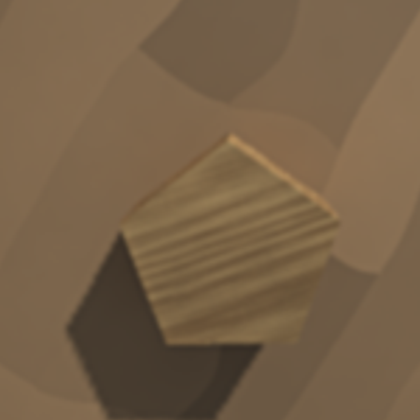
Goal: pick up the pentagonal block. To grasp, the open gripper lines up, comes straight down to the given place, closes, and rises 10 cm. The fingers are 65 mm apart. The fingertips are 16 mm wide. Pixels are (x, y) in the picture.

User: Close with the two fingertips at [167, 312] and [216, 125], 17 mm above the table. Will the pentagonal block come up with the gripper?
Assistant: No
